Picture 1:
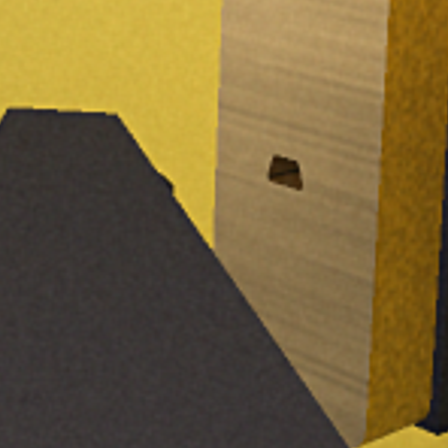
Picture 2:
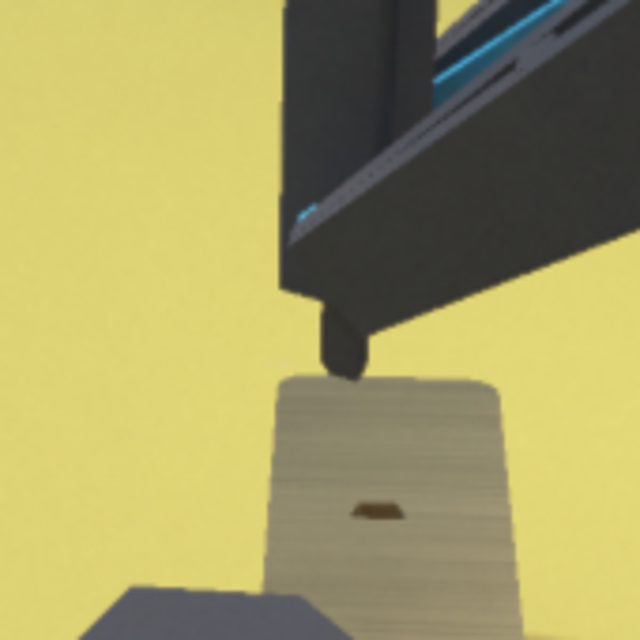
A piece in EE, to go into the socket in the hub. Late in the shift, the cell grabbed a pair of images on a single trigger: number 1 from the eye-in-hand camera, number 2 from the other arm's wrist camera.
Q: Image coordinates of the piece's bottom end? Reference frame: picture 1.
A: [165, 186]
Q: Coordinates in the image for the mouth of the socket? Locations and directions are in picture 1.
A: [285, 172]
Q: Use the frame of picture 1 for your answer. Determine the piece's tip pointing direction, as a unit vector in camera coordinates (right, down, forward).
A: [0.78, -0.13, 0.61]
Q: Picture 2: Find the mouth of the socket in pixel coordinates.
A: [378, 510]
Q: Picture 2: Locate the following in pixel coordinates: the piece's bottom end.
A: [346, 373]
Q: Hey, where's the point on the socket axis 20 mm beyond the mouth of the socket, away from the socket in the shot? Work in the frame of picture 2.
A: [388, 315]
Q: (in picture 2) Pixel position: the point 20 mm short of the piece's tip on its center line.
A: [354, 170]
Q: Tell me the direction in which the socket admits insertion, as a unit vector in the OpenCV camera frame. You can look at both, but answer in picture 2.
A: [0.00, 0.85, 0.52]
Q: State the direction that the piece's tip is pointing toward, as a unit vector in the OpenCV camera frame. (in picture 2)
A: [0.01, 0.82, 0.57]
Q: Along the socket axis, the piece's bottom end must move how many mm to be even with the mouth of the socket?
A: 14.1 mm
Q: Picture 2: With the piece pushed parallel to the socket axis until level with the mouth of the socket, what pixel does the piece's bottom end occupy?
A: [340, 509]
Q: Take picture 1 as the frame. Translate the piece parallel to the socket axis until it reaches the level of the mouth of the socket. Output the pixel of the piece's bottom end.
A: [261, 164]
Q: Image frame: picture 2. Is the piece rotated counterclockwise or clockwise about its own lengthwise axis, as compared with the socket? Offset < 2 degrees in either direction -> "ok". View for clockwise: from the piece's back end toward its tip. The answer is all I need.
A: clockwise
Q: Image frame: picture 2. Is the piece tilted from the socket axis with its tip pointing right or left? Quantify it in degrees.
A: 0 degrees
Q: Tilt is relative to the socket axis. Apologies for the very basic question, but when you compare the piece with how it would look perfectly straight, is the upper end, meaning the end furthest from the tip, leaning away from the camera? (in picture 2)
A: No
